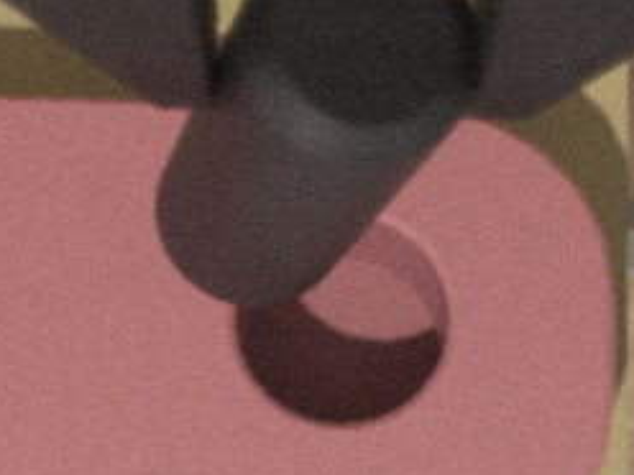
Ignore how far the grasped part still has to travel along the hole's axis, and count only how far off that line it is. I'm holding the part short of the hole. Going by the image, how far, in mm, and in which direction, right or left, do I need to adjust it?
5.7 mm, right
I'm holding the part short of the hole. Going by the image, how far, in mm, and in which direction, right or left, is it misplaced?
5.7 mm, left
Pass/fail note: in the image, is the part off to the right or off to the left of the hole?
Off to the left
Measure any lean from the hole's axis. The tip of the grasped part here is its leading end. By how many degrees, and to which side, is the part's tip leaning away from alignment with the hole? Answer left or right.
10 degrees, left
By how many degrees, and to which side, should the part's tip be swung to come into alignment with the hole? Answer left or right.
10 degrees, right
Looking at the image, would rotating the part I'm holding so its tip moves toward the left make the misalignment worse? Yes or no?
Yes
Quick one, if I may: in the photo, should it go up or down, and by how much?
Down, 3.7 mm
